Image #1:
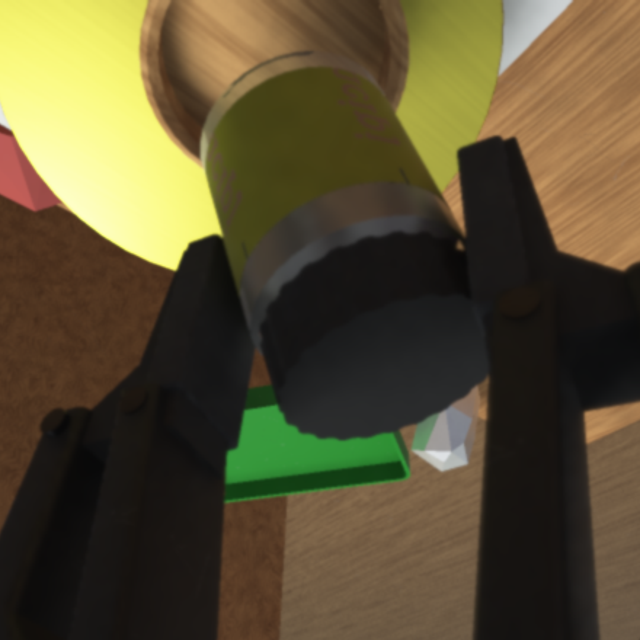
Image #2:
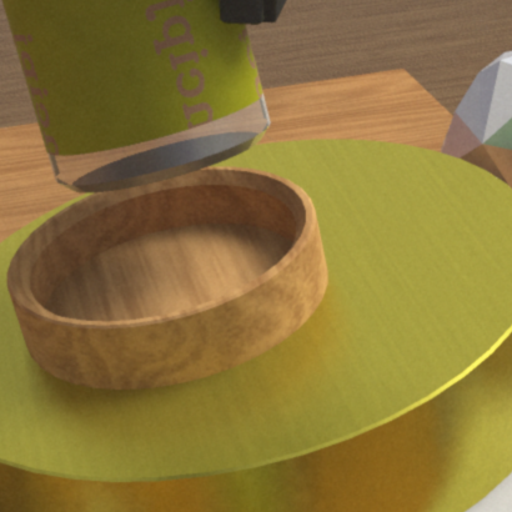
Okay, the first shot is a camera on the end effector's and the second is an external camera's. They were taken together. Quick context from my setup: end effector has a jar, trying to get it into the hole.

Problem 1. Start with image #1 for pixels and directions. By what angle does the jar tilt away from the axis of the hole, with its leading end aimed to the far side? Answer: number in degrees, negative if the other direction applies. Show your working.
Leading end at x=293, y=136
50 mm back along its center line: x=375, y=330
If it were straight, that would be at x=312, y=300
The difference has a component of 44.4 px to the far side
At about 4.98 px/mm, that's 44.4 / 4.98 = 8.9 mm
Its rear end leans asin(8.9 / 50) = 10° that way, so its leading end points to the near side
Answer: -10

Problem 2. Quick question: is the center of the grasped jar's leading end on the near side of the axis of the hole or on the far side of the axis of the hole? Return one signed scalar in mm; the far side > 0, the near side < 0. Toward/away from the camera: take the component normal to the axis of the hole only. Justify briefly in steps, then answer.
Image #1: leading end at x=293, y=136, hole at x=275, y=71
Image #2: leading end at x=165, y=161, hole at x=159, y=240
Let g be the gap along the axis, d the offset away from image #1's camera, and s the offset to the right in image #1
s ≈ 2.1 mm
In image #1 it looks 11.9 mm out along the axis: 0.38 g + 0.93 d - 0.02 s = 11.9
In image #2 it looks 12.6 mm out along the axis: 0.89 g + 0.33 d + 0.31 s = 12.6
Solving: g = 10.2 mm, d = 8.7 mm
Answer: 8.7

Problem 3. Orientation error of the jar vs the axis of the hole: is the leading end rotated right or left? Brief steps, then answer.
Leading end at x=293, y=136
50 mm back along its center line: x=375, y=330
If it were straight, that would be at x=312, y=300
The difference has a component of 61.8 px right
At about 6.66 px/mm, that's 61.8 / 6.66 = 9.3 mm
Its rear end leans asin(9.3 / 50) = 11° that way, so its leading end points left
Answer: left

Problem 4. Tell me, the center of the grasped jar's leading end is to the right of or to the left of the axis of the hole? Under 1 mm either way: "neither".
right

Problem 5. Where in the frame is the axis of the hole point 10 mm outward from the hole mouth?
x=277, y=93

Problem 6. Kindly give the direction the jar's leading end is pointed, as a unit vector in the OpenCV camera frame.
[-0.26, -0.79, 0.56]

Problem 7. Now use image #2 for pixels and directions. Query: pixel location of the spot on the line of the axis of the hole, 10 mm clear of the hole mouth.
x=145, y=187

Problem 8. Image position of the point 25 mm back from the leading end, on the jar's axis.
x=125, y=16

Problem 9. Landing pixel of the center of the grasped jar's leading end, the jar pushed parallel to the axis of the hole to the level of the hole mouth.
x=179, y=213

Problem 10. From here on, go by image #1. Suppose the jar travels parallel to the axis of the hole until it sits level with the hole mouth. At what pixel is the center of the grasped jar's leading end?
x=290, y=113

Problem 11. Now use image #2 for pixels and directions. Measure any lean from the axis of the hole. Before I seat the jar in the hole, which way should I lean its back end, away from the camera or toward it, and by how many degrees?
Toward the camera, by 15 degrees.

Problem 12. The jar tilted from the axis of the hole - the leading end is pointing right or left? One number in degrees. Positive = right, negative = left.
1

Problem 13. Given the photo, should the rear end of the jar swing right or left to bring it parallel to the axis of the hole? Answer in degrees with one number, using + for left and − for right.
-1
